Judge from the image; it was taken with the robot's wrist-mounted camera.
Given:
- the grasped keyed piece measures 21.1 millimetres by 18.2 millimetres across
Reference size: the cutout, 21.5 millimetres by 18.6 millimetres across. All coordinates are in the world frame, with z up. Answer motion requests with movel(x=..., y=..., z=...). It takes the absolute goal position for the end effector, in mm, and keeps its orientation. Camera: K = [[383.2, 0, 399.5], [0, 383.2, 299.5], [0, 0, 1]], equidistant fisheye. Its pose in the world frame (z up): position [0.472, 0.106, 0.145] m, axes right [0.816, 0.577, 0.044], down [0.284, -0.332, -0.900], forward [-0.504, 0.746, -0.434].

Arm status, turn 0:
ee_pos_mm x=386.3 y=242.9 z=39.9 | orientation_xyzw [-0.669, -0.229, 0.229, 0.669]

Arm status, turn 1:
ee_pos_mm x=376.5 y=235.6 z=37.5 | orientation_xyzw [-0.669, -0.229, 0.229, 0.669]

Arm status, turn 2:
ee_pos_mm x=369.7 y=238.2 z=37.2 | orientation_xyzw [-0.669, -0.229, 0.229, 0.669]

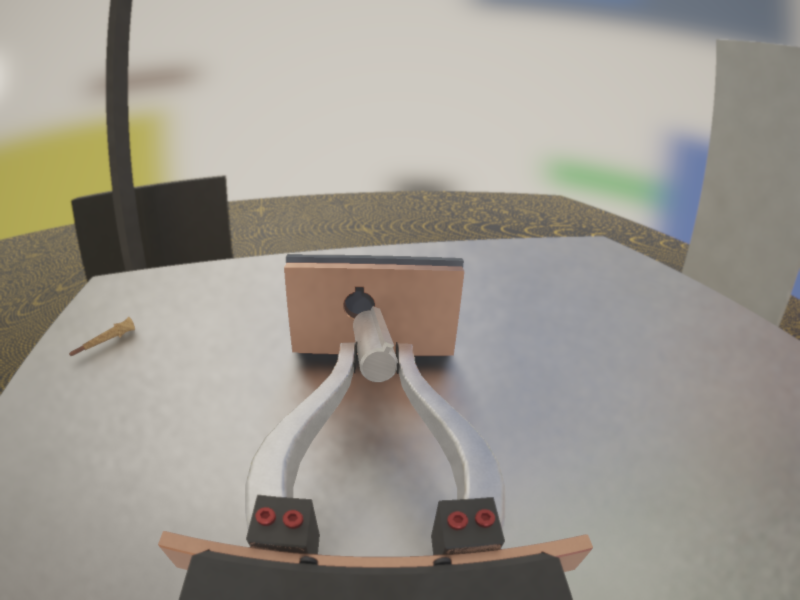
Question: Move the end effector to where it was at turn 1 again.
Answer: movel(x=376.5, y=235.6, z=37.5)
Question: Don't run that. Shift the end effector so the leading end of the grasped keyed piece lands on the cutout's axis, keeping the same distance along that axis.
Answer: movel(x=365.6, y=235.0, z=48.1)
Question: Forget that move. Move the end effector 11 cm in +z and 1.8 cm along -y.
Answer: movel(x=369.7, y=220.2, z=147.2)
